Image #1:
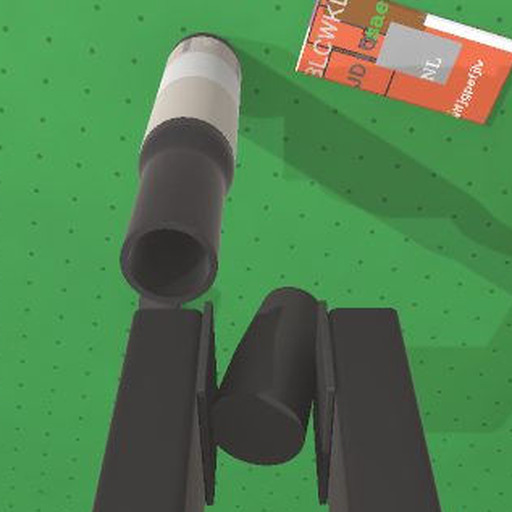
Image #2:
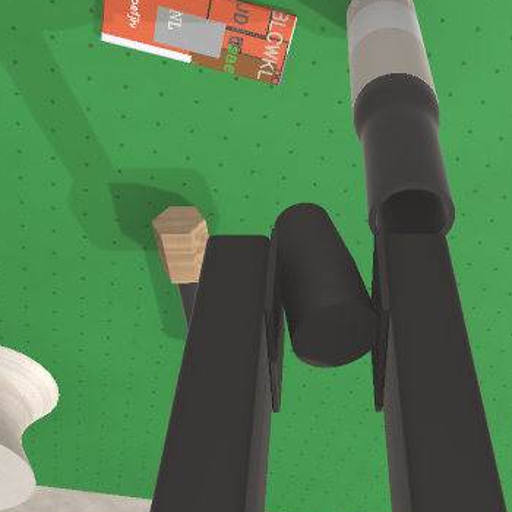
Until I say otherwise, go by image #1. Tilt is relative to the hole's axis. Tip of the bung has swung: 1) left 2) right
2
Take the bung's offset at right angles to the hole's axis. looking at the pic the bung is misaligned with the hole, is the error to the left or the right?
to the right
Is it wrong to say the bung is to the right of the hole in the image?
No
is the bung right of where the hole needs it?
yes
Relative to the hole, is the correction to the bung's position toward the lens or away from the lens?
Toward the lens
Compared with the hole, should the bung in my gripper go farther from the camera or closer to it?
It should go closer to the camera.
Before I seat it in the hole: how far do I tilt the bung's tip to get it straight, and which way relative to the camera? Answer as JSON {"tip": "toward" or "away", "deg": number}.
{"tip": "away", "deg": 2}
